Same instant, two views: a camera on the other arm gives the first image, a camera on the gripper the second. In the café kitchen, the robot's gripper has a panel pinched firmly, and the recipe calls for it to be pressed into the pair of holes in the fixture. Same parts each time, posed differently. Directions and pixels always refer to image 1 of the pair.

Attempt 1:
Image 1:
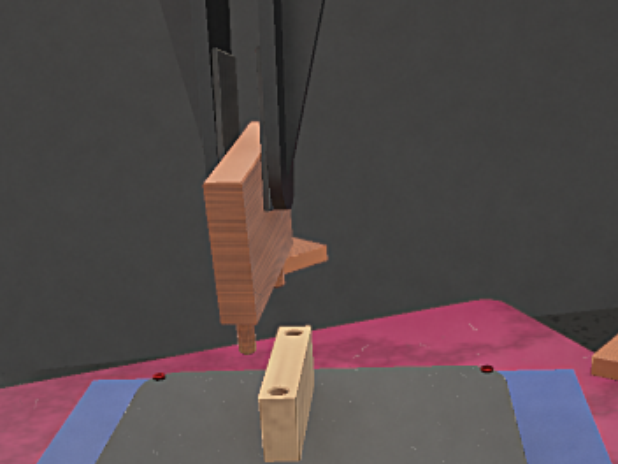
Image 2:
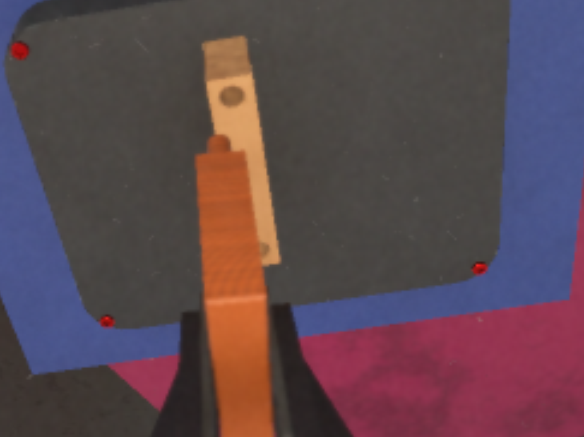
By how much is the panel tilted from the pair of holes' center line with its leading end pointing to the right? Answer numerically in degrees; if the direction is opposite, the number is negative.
1
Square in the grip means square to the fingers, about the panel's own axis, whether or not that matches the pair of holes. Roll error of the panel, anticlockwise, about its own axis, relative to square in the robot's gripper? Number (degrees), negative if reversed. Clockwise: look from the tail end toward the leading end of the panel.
0

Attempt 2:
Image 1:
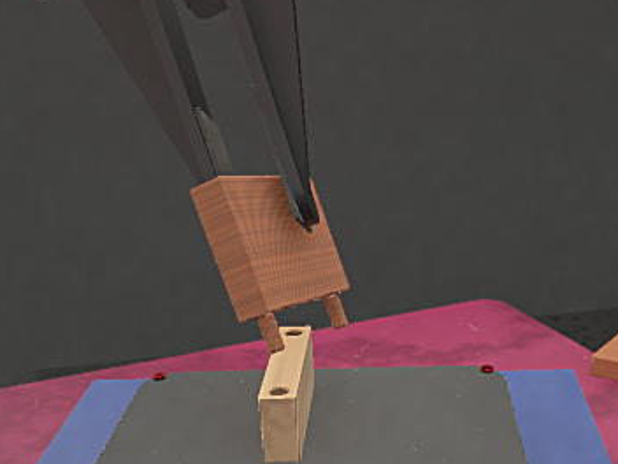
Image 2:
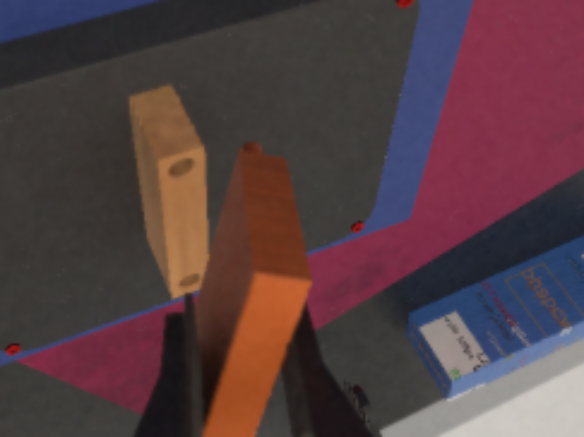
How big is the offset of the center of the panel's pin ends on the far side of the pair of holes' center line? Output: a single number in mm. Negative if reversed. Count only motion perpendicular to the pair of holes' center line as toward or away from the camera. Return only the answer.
1
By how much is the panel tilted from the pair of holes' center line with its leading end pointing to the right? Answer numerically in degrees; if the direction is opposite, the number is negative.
16
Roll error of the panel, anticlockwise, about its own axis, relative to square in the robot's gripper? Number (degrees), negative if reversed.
-17

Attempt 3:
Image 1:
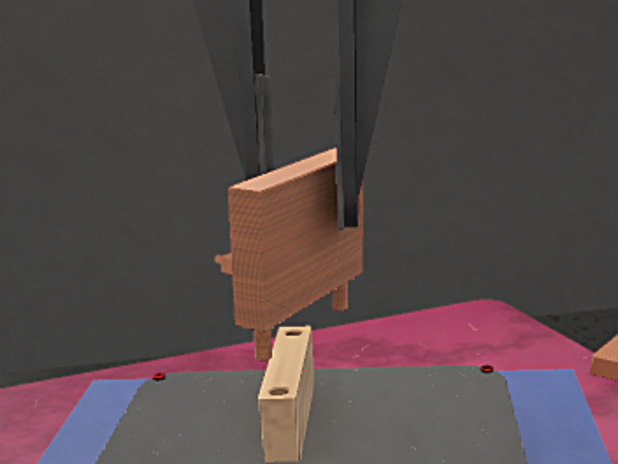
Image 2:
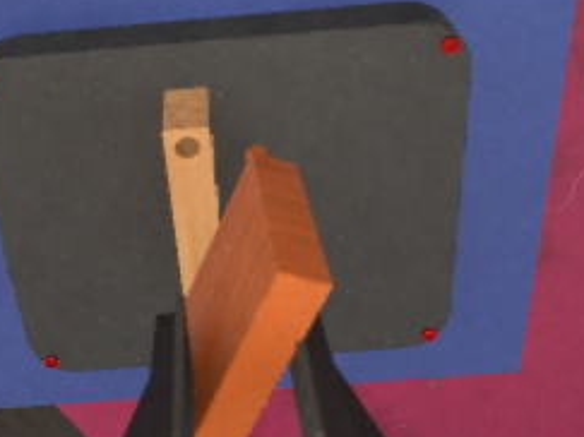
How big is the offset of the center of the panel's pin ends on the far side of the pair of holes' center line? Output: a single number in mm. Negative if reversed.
3
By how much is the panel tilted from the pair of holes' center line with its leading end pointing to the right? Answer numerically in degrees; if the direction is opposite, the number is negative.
-3
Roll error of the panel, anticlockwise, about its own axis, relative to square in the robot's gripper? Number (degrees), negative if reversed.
-25

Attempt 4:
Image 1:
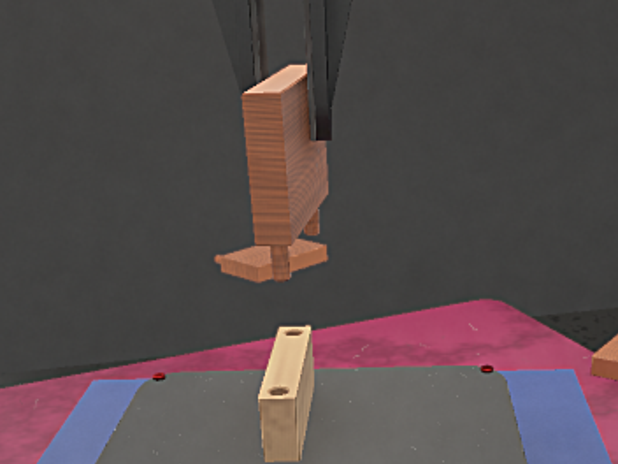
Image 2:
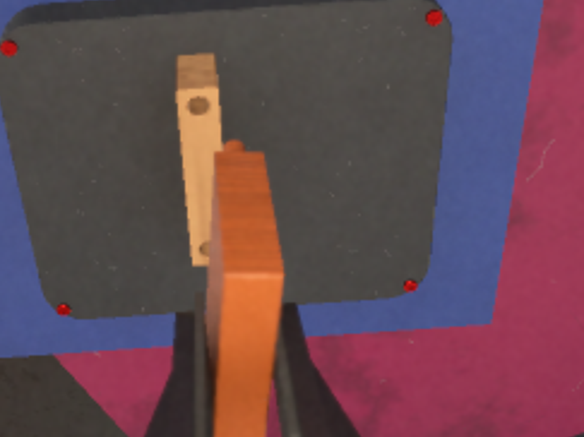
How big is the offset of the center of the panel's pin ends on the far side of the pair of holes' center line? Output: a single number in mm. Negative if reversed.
5
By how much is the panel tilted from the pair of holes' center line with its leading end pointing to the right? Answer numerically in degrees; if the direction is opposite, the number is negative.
0
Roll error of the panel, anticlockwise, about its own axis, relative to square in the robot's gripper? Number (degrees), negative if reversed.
-7

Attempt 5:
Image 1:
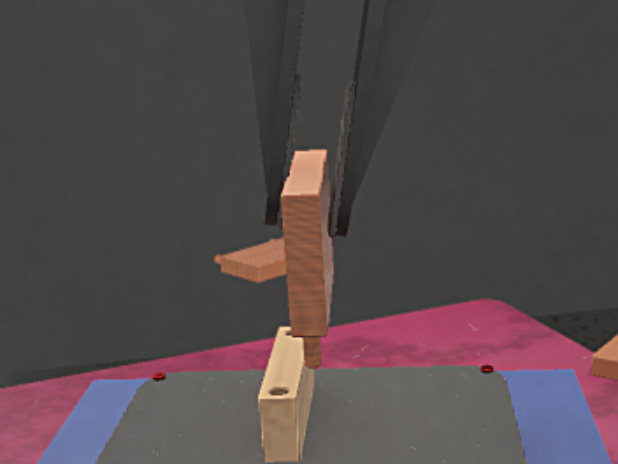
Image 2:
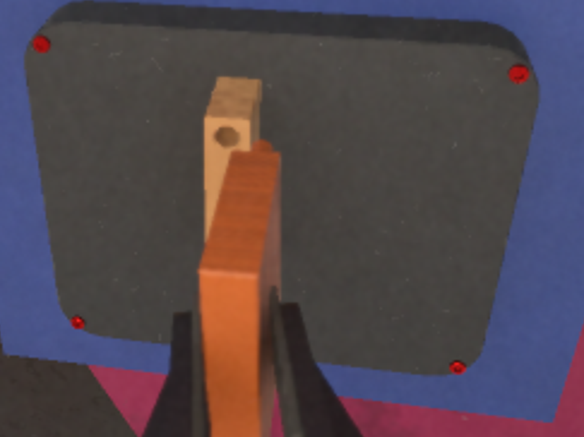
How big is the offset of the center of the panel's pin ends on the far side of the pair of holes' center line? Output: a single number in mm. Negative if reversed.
1
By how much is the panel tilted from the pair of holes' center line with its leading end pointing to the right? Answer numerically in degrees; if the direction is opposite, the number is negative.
0
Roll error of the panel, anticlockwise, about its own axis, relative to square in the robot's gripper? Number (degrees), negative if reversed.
-3
